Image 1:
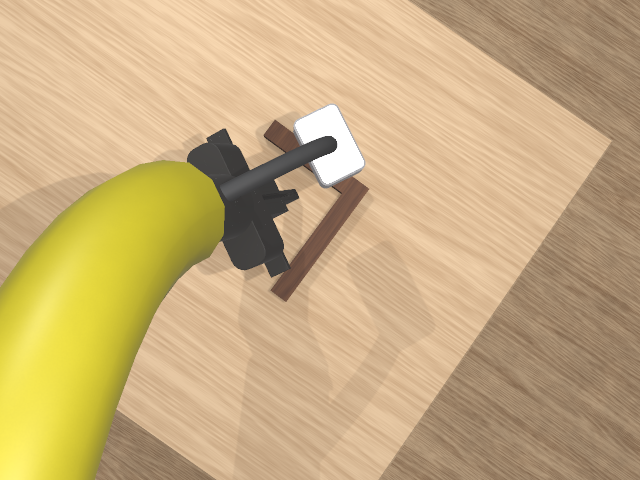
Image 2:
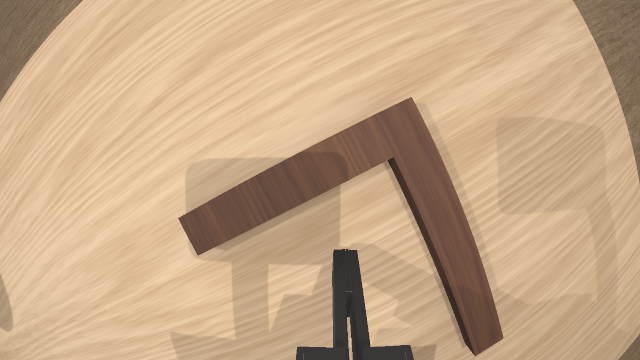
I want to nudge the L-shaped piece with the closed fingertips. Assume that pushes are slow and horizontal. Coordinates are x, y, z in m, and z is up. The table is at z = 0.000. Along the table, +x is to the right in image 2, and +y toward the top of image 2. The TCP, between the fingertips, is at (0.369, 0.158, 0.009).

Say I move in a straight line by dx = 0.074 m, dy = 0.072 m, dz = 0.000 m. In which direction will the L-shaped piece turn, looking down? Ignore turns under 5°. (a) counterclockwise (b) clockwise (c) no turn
c

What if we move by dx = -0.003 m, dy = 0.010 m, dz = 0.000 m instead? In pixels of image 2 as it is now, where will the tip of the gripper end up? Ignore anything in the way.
(337, 239)

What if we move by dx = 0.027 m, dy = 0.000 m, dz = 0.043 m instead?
(436, 301)
